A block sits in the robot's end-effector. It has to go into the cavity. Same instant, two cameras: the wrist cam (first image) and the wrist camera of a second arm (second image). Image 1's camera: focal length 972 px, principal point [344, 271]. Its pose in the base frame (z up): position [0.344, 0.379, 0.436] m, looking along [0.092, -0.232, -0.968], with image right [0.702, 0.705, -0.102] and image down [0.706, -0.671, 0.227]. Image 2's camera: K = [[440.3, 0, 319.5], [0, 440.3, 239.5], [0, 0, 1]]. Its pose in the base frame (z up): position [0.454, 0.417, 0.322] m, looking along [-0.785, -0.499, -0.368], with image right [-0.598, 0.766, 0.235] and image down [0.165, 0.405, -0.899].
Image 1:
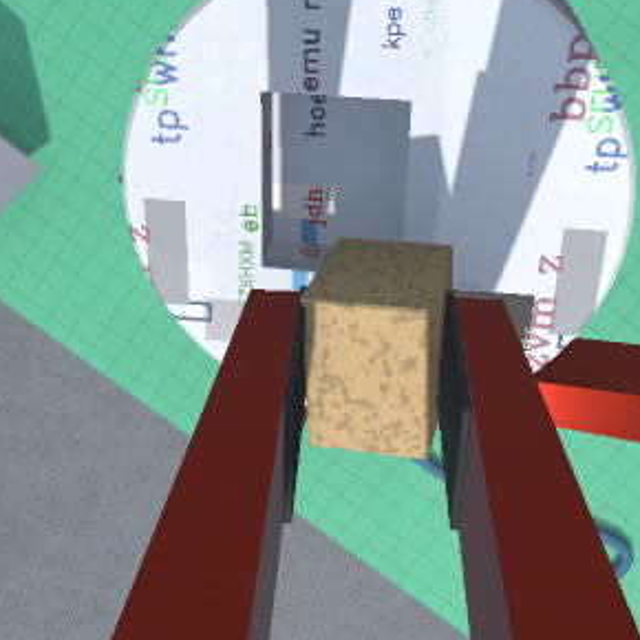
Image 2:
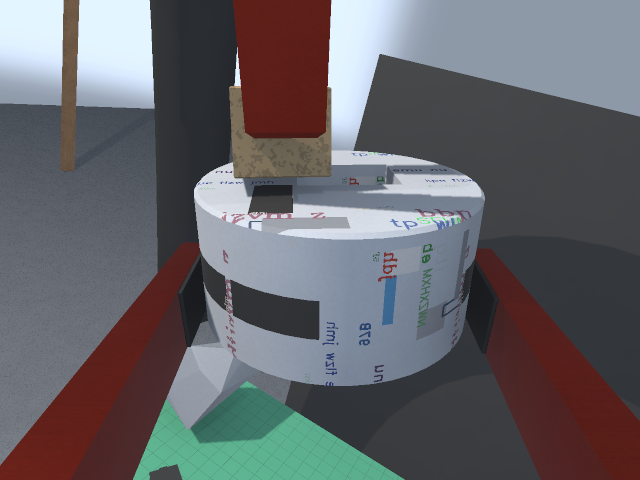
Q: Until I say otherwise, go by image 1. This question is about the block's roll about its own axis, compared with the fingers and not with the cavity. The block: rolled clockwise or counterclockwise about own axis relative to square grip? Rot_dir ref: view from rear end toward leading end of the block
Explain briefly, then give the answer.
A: Across its leading end, its midline runs from [343, 305] to [452, 315]
Square in the fingers, that would run from [343, 302] to [451, 319]
So it's rolled about 4° counterclockwise
Answer: counterclockwise
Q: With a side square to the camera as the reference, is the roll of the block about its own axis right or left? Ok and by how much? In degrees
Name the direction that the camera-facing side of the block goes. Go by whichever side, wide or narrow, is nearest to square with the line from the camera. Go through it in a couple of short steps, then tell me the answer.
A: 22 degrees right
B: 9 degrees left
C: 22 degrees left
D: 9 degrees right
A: Across its leading end, its midline runs from [343, 305] to [452, 315]
Square to the camera, that would run from [346, 287] to [447, 333]
So it's rolled about 22° left
Answer: C
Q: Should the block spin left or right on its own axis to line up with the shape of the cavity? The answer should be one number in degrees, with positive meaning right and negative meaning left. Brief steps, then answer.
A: Across its leading end, its midline runs from [343, 305] to [452, 315]
Matched to the cavity, that would run from [343, 302] to [451, 319]
So it's rolled about 4° left
Answer: +4
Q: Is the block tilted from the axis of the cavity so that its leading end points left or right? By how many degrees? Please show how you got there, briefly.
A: Leading end at [396, 310]
20 mm back along its center line: [365, 379]
If it were straight, that would be at [389, 381]
The difference has a component of 23.4 px left
At about 7.44 px/mm, that's 23.4 / 7.44 = 3.1 mm
Its rear end leans asin(3.1 / 20) = 9° that way, so its leading end points right
Answer: 9 degrees right
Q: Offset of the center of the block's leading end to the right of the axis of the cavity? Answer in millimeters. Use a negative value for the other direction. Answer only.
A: +12.9
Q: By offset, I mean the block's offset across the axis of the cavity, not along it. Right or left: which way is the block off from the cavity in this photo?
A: It's off to the right.
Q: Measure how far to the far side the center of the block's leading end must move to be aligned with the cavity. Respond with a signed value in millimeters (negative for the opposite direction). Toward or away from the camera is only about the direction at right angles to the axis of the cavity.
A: -16.5
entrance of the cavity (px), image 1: [333, 188]
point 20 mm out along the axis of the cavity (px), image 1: [316, 244]
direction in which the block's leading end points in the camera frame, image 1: [0.26, -0.43, 0.87]
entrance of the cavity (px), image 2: [345, 174]
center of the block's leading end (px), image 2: [281, 174]
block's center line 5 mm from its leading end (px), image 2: [280, 154]
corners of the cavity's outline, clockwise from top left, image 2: [296, 165], [386, 164], [402, 184], [297, 185]
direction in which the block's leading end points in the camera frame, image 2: [0.00, 0.97, 0.25]
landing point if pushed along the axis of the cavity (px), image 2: [281, 185]
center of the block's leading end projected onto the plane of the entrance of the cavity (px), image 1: [397, 300]
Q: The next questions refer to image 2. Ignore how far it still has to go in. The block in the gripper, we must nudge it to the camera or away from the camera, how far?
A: Away from the camera, 11.6 mm.
